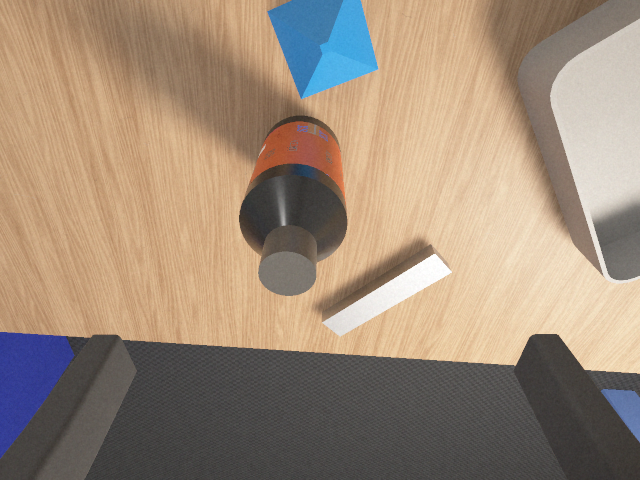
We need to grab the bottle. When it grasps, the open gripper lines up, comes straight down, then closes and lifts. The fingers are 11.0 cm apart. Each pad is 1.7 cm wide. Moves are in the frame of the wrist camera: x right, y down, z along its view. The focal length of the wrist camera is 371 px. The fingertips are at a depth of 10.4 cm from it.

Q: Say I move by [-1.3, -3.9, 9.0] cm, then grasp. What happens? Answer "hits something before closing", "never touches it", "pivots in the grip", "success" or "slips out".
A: success

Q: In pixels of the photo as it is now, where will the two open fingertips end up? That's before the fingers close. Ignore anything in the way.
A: [191, 227] and [401, 227]
